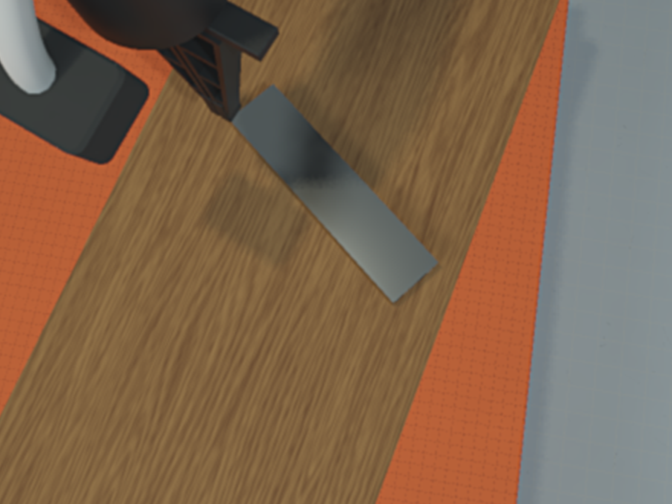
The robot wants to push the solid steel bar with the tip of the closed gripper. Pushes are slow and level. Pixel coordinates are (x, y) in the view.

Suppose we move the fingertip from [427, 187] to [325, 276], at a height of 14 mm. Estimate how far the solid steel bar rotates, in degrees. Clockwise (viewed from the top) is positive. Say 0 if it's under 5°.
39
